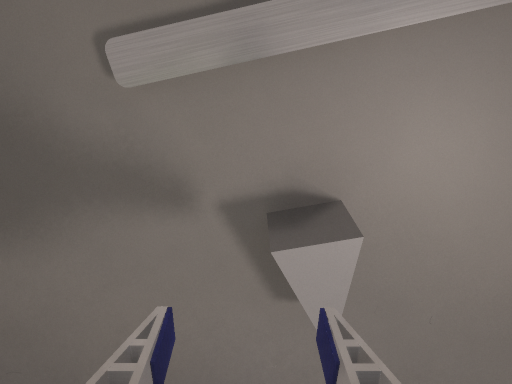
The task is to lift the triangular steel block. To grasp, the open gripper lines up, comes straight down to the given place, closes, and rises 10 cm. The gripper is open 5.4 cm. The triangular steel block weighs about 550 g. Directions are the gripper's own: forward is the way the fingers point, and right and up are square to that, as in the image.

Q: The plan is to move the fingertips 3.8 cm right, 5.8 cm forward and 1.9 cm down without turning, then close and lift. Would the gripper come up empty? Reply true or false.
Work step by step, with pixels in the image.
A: Open fingertips: (266, 268) and (360, 269)
Their height above the table: 2.2 cm
Way in: clear.
The fingers overlap it by 1.9 cm from their tips.
Width at the pads: 3.2 cm
Once gripped, the pads press on it about 15° from head-on.
Weight: about 550 g
Center of mass: (314, 261), 0.4 cm horizontally from the middle of where it's gripped
The pads can hold that.
Answer: false

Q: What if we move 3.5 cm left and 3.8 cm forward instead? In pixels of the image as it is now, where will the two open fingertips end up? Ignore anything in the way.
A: (118, 261) and (231, 262)

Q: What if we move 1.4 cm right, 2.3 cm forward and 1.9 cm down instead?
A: (217, 315) and (333, 316)

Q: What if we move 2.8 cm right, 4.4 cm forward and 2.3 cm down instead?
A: (249, 291) and (349, 291)

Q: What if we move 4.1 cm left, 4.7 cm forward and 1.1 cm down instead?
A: (115, 266) and (219, 267)

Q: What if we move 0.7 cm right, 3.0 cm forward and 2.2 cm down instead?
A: (204, 308) and (314, 308)

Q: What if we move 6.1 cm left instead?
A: (8, 322) and (156, 322)

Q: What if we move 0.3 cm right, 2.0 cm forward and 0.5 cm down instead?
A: (192, 297) and (314, 297)

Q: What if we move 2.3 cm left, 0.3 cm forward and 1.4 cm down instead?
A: (119, 343) and (255, 343)
